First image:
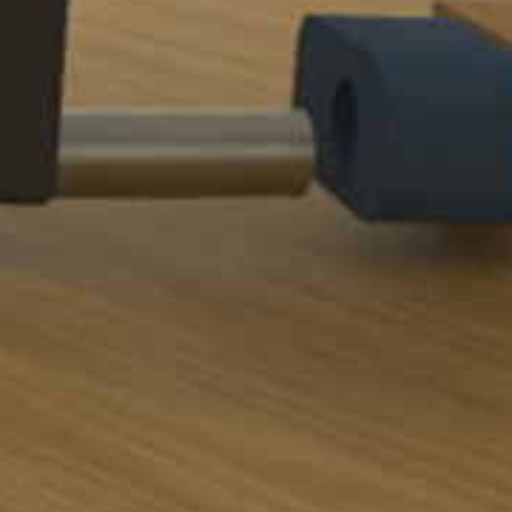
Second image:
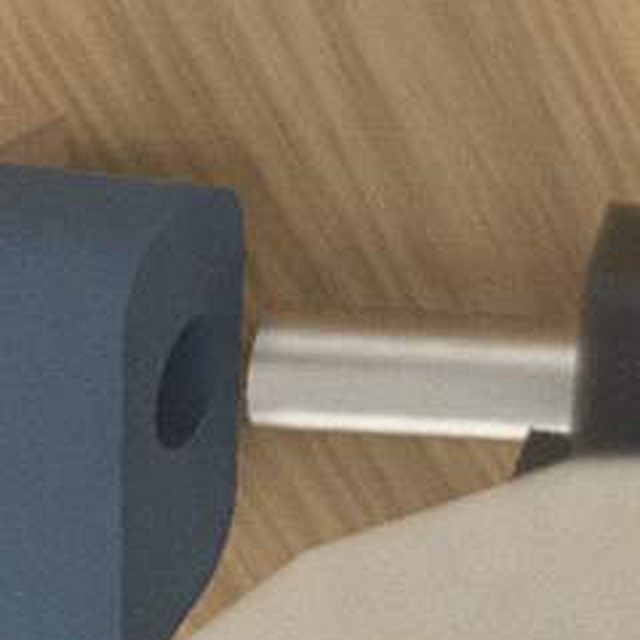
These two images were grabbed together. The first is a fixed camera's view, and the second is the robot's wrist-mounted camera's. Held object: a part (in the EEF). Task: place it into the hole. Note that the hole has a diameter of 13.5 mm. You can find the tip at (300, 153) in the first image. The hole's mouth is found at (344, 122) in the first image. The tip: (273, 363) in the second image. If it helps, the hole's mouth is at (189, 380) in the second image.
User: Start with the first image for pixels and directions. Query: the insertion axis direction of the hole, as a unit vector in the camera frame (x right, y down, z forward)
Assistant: [0.98, 0.05, 0.20]
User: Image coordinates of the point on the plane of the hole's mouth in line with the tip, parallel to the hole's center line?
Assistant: (341, 154)
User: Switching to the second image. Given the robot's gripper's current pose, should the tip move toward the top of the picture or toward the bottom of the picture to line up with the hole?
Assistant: down
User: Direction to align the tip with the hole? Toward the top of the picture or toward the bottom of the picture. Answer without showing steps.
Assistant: down
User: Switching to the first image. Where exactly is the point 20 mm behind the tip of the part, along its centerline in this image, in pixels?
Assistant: (172, 153)
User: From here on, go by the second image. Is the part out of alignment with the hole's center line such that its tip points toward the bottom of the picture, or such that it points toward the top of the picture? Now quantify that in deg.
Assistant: 3° down
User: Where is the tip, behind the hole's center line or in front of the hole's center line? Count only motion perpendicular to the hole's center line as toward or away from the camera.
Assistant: behind
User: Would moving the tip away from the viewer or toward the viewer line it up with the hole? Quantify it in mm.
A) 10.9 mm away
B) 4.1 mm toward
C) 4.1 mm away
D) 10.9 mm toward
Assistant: B
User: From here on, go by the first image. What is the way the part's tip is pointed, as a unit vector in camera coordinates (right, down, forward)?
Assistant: [0.97, 0.03, 0.25]
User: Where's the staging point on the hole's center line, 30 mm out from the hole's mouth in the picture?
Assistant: (150, 118)
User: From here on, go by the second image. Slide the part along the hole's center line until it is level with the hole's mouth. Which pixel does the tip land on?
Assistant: (211, 357)
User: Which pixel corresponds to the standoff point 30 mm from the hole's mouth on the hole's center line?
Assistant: (482, 410)
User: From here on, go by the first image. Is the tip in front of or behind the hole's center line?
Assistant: behind
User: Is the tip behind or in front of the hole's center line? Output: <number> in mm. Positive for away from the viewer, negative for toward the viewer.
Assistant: 1.1
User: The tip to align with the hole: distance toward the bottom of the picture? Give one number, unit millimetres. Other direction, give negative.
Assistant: -4.7
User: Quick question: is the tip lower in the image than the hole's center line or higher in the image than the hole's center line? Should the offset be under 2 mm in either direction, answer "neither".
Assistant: lower
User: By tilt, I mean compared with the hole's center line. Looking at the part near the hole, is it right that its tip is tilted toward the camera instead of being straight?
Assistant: No
